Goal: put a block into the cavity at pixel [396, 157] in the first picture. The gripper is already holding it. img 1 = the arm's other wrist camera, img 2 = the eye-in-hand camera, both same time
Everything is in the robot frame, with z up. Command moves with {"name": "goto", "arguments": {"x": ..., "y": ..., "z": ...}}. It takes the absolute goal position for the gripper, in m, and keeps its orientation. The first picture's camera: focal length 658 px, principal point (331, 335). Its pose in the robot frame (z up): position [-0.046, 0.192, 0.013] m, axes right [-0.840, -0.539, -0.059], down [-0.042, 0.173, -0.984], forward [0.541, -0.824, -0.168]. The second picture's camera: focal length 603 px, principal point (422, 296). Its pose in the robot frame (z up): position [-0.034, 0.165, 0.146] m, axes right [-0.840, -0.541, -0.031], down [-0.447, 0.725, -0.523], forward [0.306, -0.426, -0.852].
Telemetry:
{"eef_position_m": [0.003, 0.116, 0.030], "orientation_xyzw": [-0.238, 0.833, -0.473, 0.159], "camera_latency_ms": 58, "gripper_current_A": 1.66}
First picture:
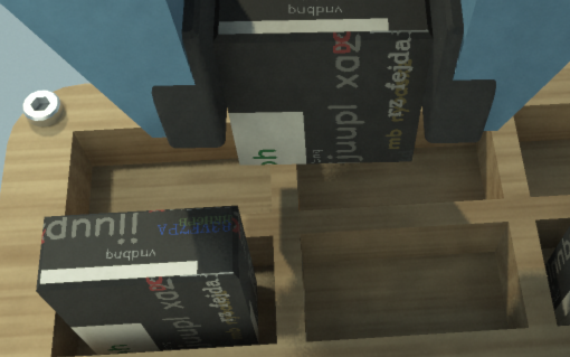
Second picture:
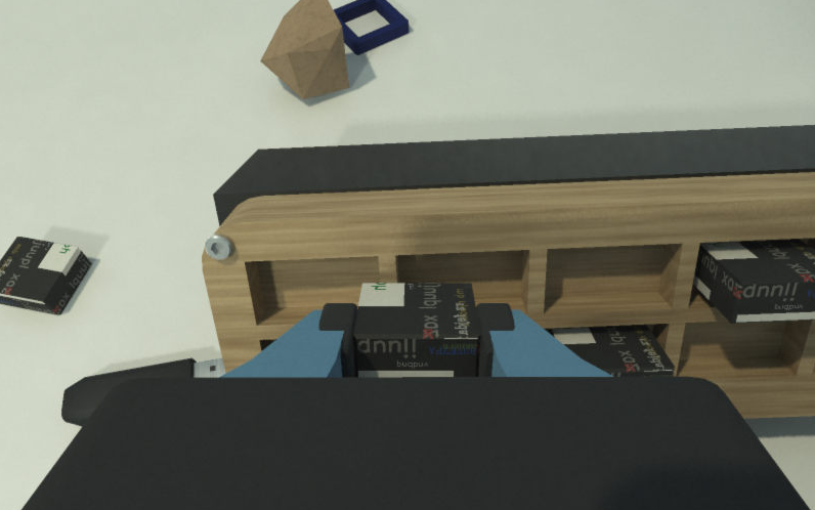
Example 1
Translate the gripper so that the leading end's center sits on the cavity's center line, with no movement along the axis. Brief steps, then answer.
Now at [0.003, 0.116, 0.030]
Move by [-0.009, -0.007, 0.000]
x: 0.003 - 0.009 = -0.006
y: 0.116 - 0.007 = 0.109
z: 0.030 + 0.000 = 0.030
So: {"name": "goto", "arguments": {"x": -0.006, "y": 0.109, "z": 0.030}}
